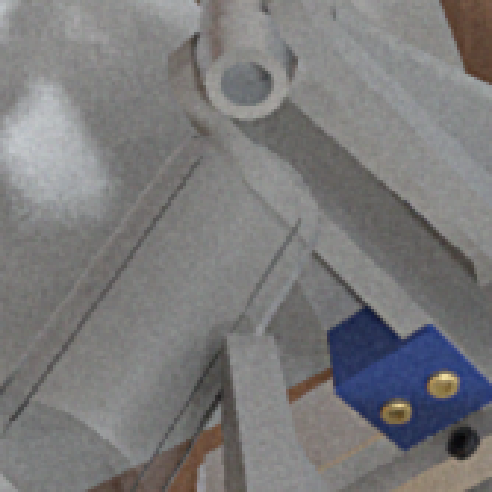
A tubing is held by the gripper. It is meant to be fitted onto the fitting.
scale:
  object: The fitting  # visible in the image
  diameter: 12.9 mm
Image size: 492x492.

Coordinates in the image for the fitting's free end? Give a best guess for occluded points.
[246, 84]

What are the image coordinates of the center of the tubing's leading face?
[244, 199]

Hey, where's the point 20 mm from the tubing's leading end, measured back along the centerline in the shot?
[159, 325]

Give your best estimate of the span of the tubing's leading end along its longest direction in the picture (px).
170

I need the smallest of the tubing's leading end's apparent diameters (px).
109

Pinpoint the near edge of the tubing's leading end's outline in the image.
[239, 135]

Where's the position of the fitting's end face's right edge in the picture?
[287, 84]

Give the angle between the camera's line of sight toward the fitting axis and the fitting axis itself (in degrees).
30

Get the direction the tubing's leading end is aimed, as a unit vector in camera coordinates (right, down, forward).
[0.48, -0.62, 0.63]

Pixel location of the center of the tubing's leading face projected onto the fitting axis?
[243, 200]

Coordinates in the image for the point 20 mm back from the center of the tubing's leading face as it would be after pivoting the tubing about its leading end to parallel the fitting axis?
[241, 314]

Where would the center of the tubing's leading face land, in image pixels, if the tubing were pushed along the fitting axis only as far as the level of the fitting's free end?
[246, 83]

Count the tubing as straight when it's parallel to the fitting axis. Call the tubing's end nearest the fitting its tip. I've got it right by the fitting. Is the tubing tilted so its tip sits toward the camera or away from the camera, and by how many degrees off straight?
Tip toward the camera, 11°

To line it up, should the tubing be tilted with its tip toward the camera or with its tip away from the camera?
Tilt it 11° with its tip away from the camera.

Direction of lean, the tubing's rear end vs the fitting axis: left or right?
left

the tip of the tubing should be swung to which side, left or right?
left
